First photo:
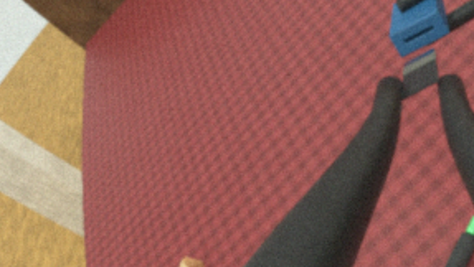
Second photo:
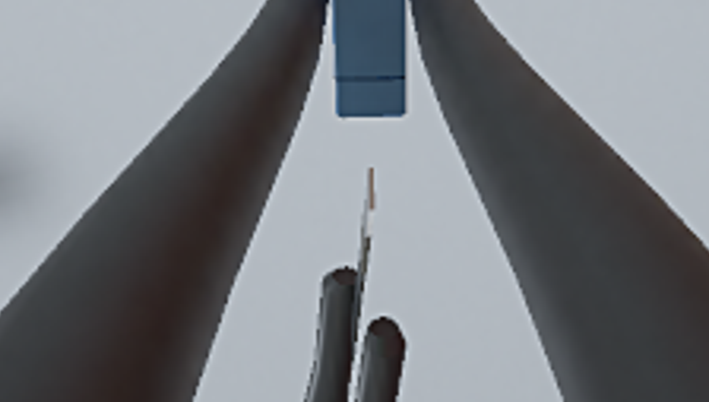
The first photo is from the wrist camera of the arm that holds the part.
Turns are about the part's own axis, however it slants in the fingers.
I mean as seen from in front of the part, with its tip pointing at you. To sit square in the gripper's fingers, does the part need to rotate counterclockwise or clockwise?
counterclockwise
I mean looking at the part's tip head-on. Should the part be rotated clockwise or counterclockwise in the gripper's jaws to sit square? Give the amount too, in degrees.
counterclockwise, 27°
